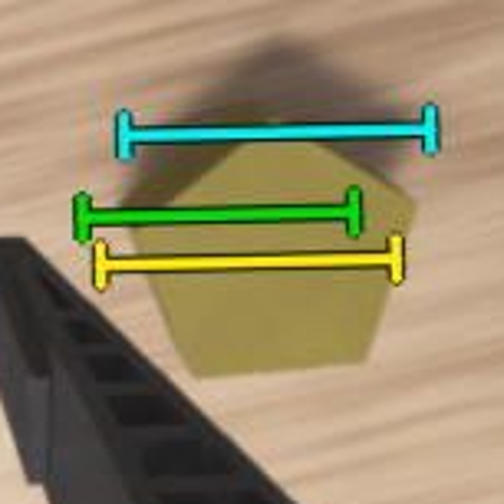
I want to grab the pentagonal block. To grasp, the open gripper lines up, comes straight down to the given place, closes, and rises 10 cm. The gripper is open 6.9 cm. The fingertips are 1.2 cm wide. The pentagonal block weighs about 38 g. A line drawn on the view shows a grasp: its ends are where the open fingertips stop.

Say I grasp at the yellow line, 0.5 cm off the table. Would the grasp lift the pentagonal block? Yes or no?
Yes
